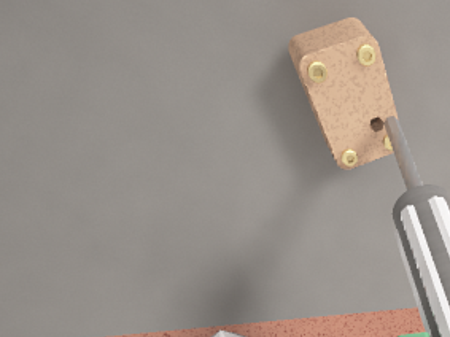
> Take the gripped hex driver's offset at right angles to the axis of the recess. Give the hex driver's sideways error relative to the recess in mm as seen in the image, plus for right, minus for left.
+4.7 mm
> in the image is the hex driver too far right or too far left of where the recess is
too far right
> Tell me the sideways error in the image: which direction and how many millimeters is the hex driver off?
Right, 4.7 mm
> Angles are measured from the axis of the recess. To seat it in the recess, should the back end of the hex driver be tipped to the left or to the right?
right
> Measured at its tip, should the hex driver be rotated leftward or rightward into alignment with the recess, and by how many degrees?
Leftward, 7.0°
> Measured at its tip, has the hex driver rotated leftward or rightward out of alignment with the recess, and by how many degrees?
Rightward, 7.0°
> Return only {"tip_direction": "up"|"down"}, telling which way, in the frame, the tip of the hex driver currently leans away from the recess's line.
{"tip_direction": "up"}
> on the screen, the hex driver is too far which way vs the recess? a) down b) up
b
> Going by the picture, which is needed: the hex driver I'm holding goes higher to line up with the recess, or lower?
lower
